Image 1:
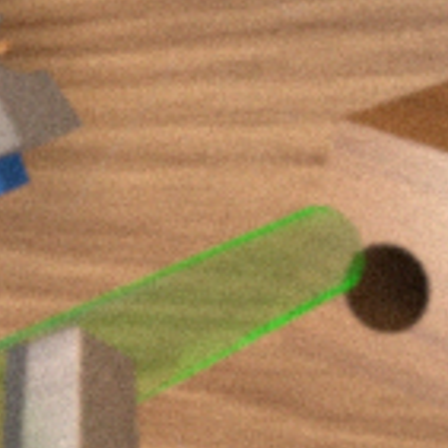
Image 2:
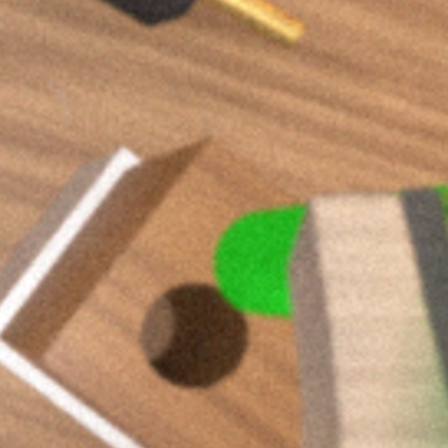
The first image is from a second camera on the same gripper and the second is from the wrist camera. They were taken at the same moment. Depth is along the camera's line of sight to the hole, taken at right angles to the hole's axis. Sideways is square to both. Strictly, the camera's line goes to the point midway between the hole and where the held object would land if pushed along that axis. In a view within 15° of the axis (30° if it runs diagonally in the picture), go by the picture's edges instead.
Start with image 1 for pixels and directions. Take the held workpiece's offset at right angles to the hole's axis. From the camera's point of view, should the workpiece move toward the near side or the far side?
Toward the far side.
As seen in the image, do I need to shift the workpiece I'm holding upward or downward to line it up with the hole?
downward
